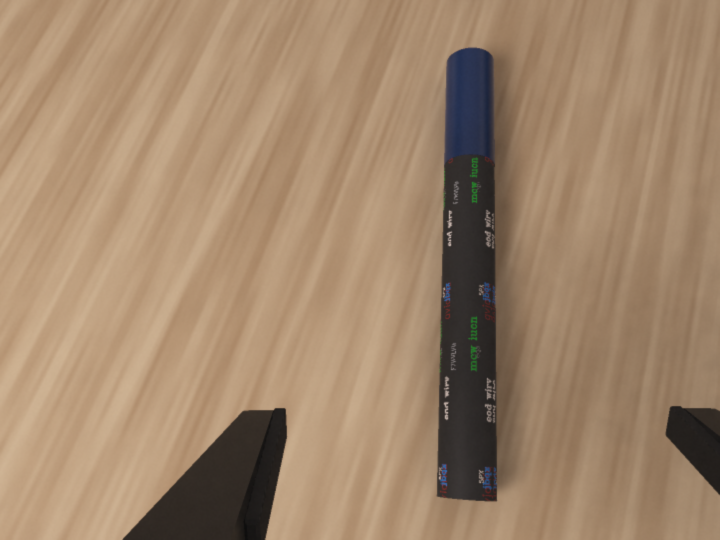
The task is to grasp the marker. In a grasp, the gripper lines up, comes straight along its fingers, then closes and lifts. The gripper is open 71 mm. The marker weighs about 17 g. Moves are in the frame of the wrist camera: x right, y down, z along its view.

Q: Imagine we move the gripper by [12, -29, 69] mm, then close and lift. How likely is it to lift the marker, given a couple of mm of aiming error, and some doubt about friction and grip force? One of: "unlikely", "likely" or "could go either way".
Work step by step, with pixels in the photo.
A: Open fingertips: [355, 268] and [587, 267]
Their height above the table: 7 mm
Way in: clear.
The fingers overlap it by 13 mm from their tips.
Width at the pads: 15 mm
Once gripped, the pads press on it about 5° from head-on.
Weight: about 17 g
Center of mass: [468, 253]
The pads can hold that.
Answer: likely

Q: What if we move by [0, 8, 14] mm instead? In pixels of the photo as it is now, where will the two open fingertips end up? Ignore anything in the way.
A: [295, 443] and [631, 441]

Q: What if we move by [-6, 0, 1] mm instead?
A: [255, 420] and [630, 418]

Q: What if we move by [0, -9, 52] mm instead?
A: [310, 339] and [566, 337]
